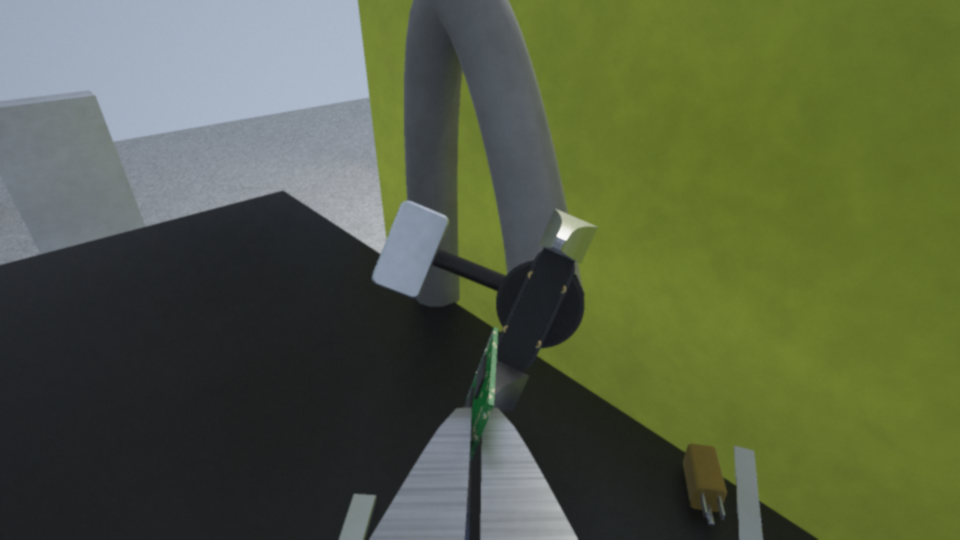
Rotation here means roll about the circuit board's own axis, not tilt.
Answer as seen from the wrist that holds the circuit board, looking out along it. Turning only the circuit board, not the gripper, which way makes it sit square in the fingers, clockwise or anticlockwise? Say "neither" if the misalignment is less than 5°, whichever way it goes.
Anticlockwise
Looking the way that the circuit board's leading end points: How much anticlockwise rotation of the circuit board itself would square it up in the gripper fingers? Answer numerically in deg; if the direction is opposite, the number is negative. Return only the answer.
19.8
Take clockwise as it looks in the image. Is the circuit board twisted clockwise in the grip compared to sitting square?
Yes
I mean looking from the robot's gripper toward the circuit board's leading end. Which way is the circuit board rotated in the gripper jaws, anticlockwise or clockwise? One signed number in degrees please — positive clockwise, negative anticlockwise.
19.8
